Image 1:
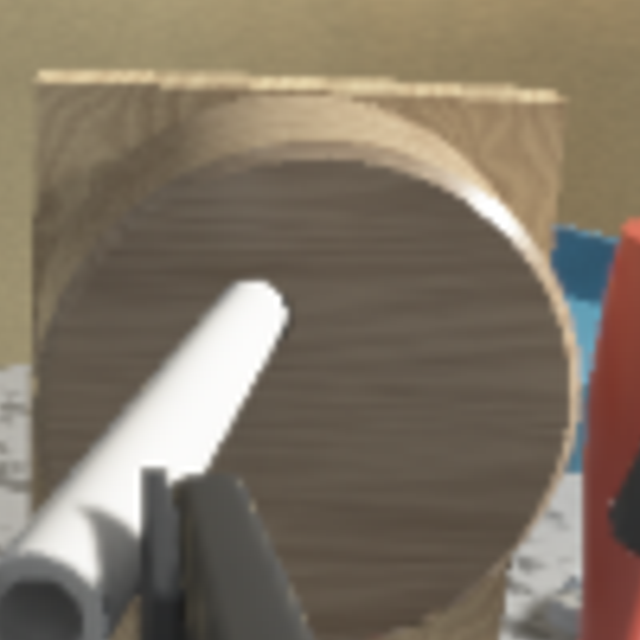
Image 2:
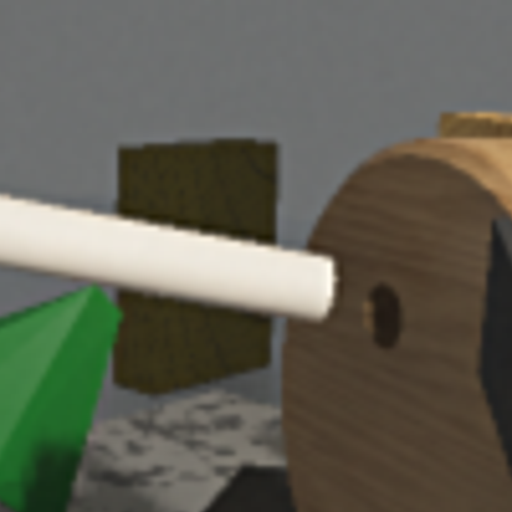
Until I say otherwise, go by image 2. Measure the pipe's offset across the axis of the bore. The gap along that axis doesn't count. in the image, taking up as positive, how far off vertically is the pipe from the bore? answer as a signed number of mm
+4.1 mm
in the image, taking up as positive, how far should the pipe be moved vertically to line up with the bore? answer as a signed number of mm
-4.1 mm
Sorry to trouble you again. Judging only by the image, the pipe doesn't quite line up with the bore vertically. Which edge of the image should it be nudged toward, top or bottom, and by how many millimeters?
Bottom, 4.1 mm
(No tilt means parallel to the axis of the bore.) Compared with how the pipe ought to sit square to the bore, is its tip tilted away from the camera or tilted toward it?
Toward it
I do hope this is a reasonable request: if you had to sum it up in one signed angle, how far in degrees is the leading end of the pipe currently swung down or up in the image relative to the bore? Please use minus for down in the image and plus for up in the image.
-13°
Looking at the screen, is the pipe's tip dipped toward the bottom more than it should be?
Yes
